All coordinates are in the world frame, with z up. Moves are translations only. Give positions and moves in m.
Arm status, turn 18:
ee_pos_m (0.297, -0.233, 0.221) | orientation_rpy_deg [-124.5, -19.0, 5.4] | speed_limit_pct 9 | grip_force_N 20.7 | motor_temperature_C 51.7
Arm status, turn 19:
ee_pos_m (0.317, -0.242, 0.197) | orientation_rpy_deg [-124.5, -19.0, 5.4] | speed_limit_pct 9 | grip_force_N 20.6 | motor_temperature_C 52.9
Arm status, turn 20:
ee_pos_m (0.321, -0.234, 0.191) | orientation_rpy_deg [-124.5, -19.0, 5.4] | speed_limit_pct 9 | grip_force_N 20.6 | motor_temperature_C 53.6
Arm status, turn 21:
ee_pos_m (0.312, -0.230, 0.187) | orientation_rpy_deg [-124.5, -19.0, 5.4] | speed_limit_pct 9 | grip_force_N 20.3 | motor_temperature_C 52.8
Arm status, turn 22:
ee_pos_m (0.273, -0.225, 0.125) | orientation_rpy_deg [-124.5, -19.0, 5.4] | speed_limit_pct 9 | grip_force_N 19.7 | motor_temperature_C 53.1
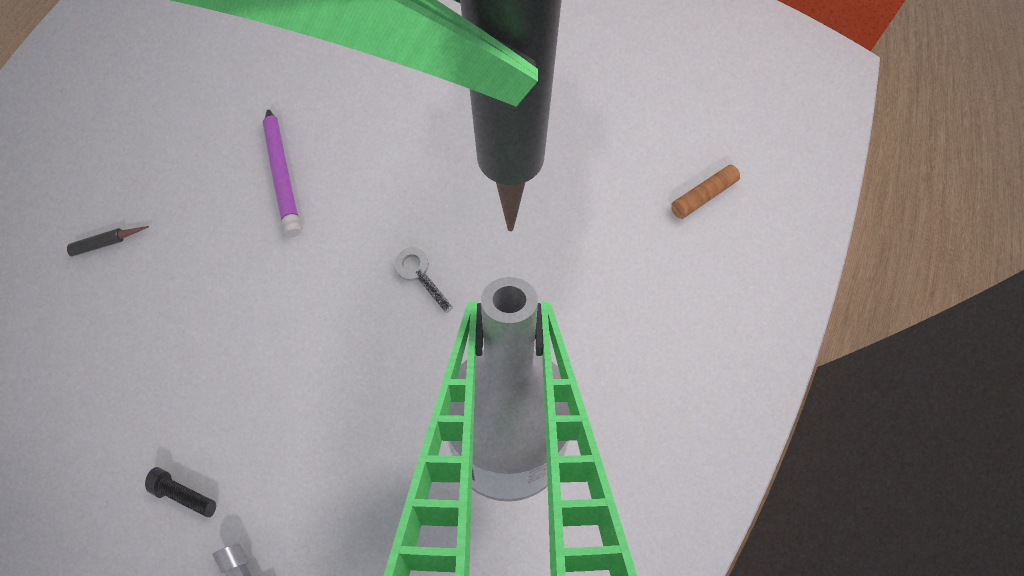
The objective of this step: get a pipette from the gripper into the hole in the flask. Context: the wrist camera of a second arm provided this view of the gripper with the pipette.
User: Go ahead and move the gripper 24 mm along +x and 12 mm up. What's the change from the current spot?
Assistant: (0.024, 0.000, 0.012)
